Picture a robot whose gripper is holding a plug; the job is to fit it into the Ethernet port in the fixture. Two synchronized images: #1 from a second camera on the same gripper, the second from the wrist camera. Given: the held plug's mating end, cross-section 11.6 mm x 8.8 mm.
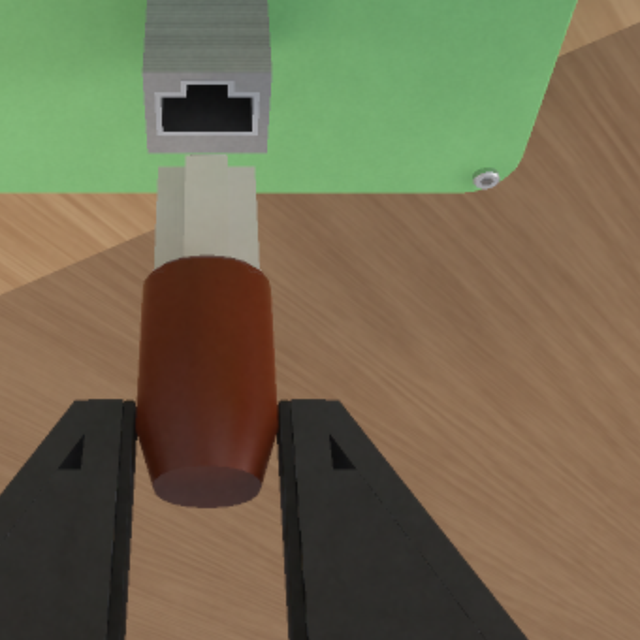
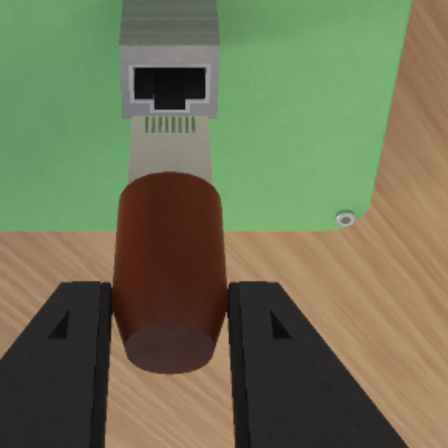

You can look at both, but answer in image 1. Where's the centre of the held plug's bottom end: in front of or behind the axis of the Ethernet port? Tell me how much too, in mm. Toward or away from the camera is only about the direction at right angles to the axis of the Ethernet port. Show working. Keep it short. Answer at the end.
Image 1: tip at x=206, y=182, Ethernet port at x=207, y=114
Image 2: tip at x=170, y=130, Ethernet port at x=169, y=83
Let g be the gap along the axis, d the offset away from image 1's camera, and s the offset to the right in image 1
s ≈ -0.1 mm
In image 1 it looks 8.3 mm out along the axis: 0.74 g + 0.67 d = 8.3
In image 2 it looks 7.2 mm out along the axis: 0.64 g - 0.77 d = 7.2
Solving: g = 11.2 mm, d = 0.0 mm
Answer: 0.0 mm
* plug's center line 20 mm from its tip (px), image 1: x=206, y=327
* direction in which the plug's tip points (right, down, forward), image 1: [0.00, -0.72, 0.70]
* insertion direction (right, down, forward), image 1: [0.00, -0.72, 0.70]
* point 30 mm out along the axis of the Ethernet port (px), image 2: x=169, y=225
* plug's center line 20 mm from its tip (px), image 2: x=169, y=232
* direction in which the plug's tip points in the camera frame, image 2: [0.00, -0.57, 0.82]
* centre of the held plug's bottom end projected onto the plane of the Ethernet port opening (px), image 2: x=170, y=83
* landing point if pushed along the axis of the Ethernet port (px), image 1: x=206, y=114
